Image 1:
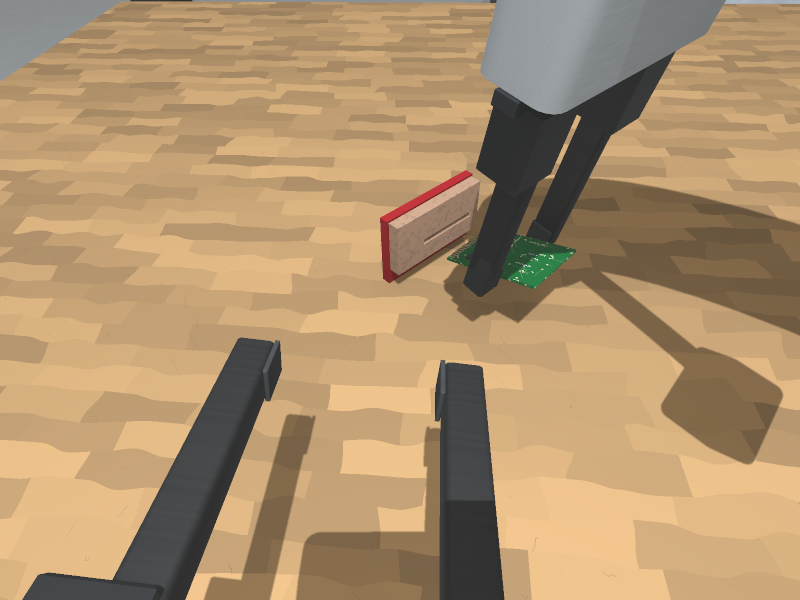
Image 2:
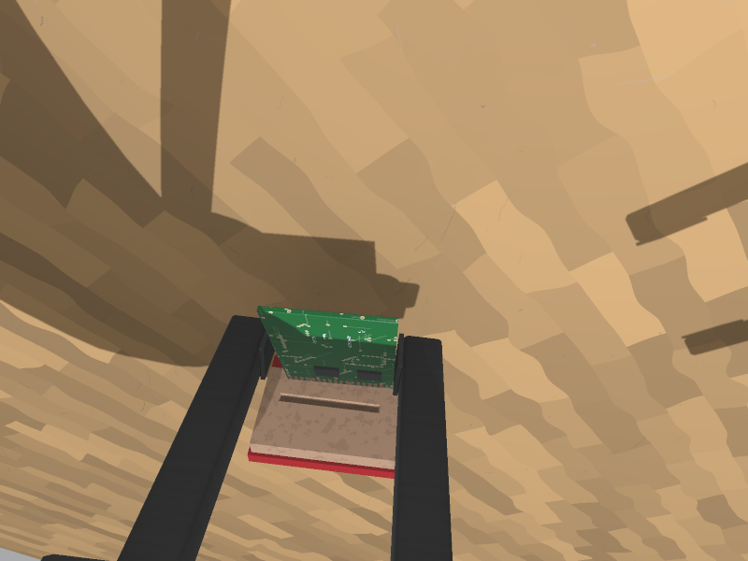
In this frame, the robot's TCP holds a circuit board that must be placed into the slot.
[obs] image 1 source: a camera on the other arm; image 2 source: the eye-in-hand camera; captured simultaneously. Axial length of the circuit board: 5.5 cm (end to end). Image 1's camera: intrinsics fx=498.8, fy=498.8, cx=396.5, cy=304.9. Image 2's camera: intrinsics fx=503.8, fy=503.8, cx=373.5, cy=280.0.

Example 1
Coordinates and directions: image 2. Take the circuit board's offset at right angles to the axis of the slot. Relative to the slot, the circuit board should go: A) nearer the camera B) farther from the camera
B

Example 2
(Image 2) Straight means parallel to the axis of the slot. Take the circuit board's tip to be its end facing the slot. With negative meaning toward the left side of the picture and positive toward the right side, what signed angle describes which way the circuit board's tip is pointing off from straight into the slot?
+4.7°

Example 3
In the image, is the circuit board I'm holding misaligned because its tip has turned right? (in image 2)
Yes

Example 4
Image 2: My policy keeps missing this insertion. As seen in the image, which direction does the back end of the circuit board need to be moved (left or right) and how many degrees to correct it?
Right, 4.7 degrees

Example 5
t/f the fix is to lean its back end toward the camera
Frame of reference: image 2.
false

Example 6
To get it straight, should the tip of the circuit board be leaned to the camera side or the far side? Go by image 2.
Lean it 13.7° to the camera side.

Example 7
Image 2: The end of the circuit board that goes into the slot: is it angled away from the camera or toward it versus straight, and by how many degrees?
Away from the camera, 13.7°

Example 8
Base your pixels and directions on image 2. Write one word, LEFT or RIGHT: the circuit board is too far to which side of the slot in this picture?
RIGHT

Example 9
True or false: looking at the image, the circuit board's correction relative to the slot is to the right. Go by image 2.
False
